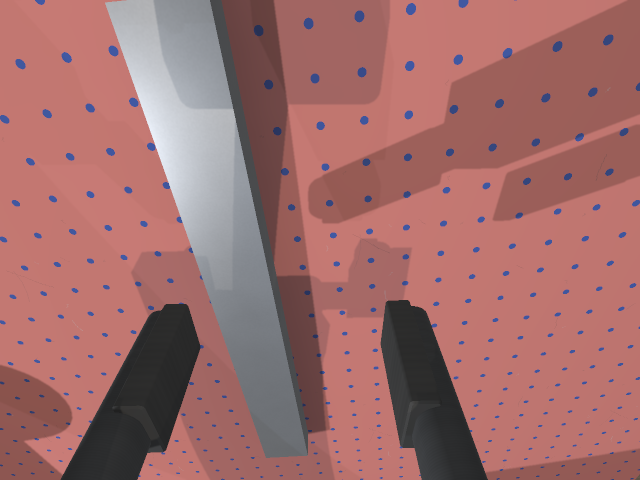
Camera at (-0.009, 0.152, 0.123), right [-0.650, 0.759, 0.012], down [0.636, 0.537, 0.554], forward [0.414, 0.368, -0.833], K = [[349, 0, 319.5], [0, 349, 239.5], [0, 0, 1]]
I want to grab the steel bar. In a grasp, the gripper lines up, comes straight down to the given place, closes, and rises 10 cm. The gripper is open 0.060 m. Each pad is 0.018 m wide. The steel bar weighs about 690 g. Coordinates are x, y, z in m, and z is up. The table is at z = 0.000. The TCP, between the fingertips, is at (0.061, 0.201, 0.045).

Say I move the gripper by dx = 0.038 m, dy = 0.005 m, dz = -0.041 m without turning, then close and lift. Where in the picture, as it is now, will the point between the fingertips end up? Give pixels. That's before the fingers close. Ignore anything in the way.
(252, 306)

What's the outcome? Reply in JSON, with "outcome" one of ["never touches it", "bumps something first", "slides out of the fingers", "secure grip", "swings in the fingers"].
{"outcome": "secure grip"}
